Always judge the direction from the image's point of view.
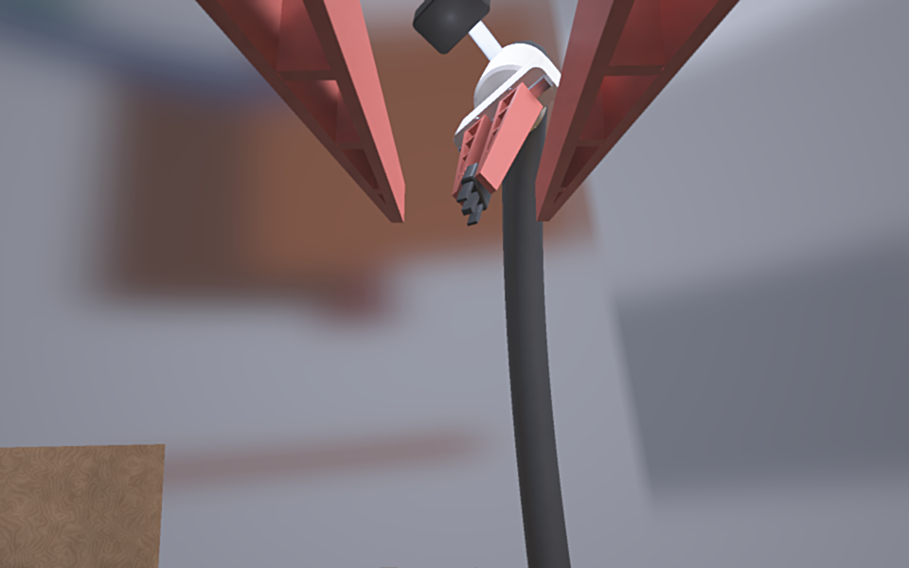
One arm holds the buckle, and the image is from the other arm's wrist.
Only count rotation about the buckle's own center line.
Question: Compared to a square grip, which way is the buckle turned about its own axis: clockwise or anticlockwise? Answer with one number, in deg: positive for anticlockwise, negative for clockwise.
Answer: -21
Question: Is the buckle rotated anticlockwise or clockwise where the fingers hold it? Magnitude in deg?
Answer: 21° clockwise
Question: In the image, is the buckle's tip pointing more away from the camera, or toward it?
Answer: Toward
